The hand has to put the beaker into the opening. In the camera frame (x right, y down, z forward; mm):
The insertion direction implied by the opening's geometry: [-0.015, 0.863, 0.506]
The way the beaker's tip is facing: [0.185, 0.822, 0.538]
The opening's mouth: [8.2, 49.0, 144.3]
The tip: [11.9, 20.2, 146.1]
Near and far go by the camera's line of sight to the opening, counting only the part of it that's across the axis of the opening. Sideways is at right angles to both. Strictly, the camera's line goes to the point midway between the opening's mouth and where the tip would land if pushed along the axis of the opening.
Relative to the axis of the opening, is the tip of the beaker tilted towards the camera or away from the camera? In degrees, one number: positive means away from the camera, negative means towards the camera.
+4.1

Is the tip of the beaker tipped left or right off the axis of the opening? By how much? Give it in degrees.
right, 11.1 degrees

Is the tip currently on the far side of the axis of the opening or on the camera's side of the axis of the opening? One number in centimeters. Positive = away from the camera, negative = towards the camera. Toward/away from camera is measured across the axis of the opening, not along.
+1.64

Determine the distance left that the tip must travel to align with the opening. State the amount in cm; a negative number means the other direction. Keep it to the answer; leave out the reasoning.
+0.15
